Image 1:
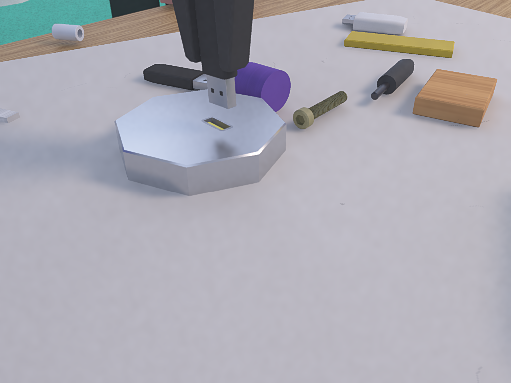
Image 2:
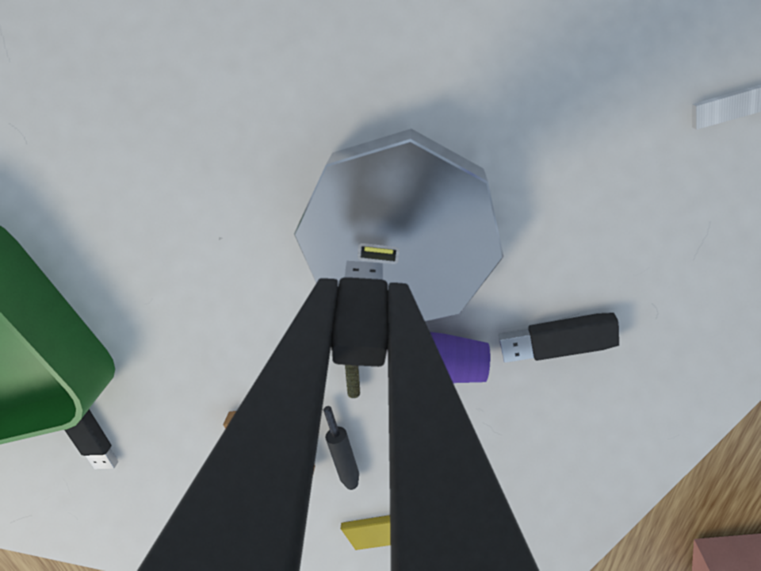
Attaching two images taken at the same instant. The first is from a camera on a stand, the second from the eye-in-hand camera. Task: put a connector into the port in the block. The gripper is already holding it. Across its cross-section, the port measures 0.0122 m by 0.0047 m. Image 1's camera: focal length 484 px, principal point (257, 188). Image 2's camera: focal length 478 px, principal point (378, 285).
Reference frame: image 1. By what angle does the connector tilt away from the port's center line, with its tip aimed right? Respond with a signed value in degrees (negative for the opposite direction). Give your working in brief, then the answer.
Tip at (222, 104)
30 mm back along its center line: (215, 26)
If it were straight, that would be at (218, 27)
The difference has a component of 3.5 px left
At about 2.77 px/mm, that's 3.5 / 2.77 = 1.3 mm
Its rear end leans asin(1.3 / 30) = 2° that way, so its tip points right
=> 2

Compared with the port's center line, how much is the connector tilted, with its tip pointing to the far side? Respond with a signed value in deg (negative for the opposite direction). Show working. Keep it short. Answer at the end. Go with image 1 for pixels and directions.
If it were straight, the connector would be seen about 66° from end-on
It's seen about 70° from end-on
Its rear end leans 70 - 66 = 4° to the far side, so its tip points to the near side
=> -4

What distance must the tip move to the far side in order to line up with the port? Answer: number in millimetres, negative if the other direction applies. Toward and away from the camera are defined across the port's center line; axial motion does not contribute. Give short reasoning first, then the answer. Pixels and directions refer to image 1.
Image 1: tip at (222, 104), port at (216, 123)
Image 2: tip at (364, 267), port at (378, 253)
Let g be the gap along the axis, d the offset away from image 1's camera, and s the offset to the right in image 1
s ≈ 2.6 mm
In image 1 it looks 7.4 mm out along the axis: 0.9 g + 0.43 d = 7.4
In image 2 it looks -3.8 mm across the axis (right is positive): 0.82 d - 0.57 s = -3.8
Solving: g = 9.6 mm, d = -2.8 mm
=> 2.8

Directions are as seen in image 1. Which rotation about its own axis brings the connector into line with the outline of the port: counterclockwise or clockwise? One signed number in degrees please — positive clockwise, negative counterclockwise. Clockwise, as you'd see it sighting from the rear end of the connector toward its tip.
1

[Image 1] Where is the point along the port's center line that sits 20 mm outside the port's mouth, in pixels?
(214, 76)

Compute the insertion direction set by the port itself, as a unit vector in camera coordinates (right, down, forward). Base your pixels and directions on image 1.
[0.00, 0.83, 0.55]

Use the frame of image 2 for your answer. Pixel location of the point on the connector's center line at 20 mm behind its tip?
(362, 301)

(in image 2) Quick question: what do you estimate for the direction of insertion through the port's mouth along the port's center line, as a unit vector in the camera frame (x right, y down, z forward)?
[0.08, -0.53, 0.84]

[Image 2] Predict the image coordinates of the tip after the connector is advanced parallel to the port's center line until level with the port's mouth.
(367, 253)

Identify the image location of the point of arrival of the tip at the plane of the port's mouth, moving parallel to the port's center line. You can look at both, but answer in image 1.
(223, 126)
